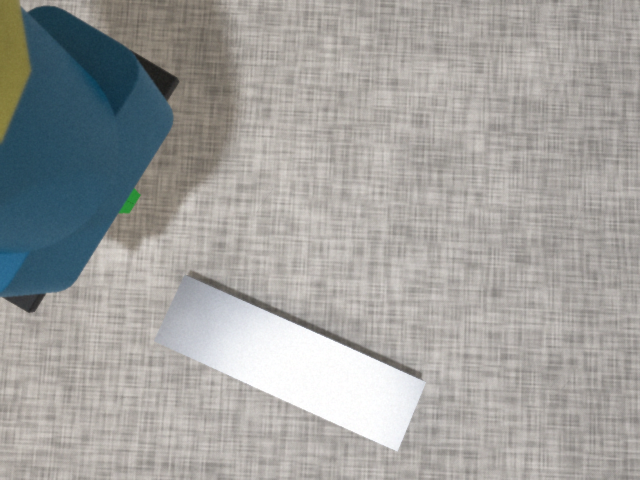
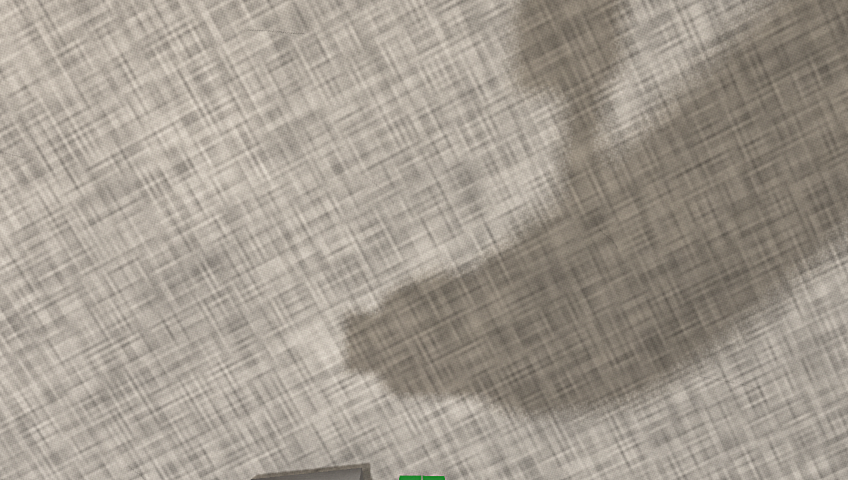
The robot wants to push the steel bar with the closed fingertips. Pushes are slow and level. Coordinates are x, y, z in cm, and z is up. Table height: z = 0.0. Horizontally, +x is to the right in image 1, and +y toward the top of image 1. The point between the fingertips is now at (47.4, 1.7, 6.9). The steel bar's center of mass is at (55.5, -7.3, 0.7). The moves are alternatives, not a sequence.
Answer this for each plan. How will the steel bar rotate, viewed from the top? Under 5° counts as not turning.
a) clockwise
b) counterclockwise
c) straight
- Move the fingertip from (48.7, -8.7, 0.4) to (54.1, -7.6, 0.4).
a
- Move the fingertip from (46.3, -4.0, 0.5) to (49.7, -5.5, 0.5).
c
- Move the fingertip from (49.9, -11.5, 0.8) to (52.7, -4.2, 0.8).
a
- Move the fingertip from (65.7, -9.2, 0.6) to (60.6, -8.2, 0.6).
c
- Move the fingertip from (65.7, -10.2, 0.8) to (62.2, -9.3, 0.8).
c
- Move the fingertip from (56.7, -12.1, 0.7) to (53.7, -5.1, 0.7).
a
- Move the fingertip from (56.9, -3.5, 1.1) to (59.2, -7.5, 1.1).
a
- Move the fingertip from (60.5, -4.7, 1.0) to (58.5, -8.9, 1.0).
a
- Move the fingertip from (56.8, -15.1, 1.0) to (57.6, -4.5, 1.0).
b
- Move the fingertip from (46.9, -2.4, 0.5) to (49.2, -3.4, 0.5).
c
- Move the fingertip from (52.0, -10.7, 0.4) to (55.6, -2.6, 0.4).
a
